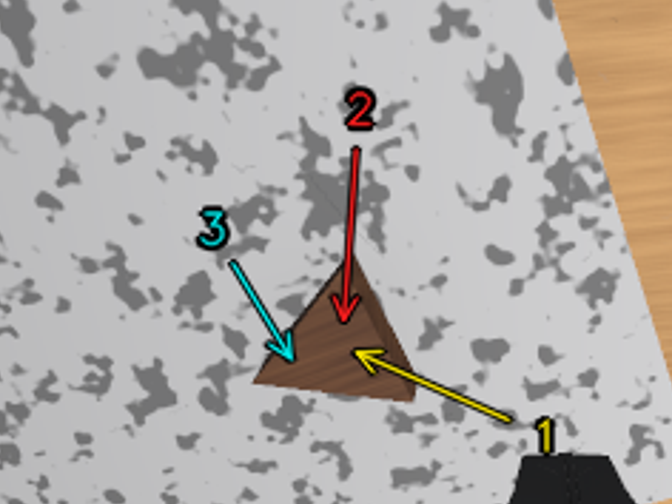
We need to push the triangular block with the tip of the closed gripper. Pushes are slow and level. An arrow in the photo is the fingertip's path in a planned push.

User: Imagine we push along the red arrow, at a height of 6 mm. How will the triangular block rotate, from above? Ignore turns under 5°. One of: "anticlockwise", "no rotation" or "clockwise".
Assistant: no rotation
